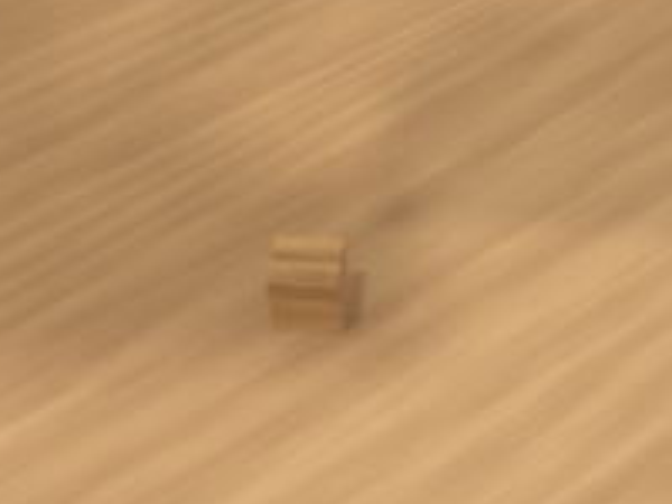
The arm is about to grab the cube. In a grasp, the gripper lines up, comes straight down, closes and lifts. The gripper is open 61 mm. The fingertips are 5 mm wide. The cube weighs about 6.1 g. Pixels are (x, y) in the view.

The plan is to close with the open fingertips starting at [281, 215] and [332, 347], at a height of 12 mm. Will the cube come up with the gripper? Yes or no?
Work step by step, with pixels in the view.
Way in: clear.
The fingers overlap it by 9 mm from their tips.
Width at the pads: 25 mm
Once gripped, the pads press on it about 15° from head-on.
Weight: about 6.1 g
Center of mass: [309, 284], 1 mm horizontally from the middle of where it's gripped
The pads can hold that.
Answer: Yes
